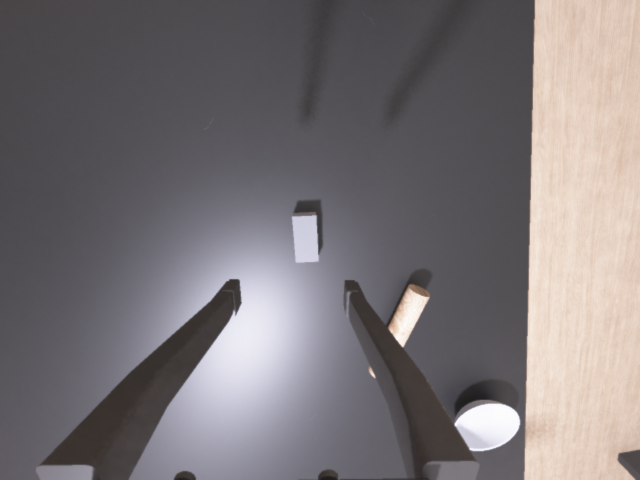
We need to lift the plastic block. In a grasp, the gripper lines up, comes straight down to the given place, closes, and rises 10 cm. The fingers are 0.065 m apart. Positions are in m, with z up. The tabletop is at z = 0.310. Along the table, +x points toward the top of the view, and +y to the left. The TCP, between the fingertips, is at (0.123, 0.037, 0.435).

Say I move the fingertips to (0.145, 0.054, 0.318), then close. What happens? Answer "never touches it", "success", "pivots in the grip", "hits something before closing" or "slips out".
hits something before closing

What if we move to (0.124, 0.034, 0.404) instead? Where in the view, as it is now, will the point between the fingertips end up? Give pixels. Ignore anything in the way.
(299, 268)

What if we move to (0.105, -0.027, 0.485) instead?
(416, 374)

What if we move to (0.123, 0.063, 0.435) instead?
(251, 292)

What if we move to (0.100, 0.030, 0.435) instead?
(303, 321)
